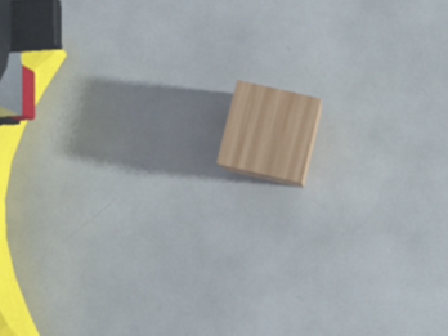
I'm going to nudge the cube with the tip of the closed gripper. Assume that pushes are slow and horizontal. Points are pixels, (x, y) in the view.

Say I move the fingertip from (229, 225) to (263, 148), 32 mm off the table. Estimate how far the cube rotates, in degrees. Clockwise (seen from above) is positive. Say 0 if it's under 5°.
0
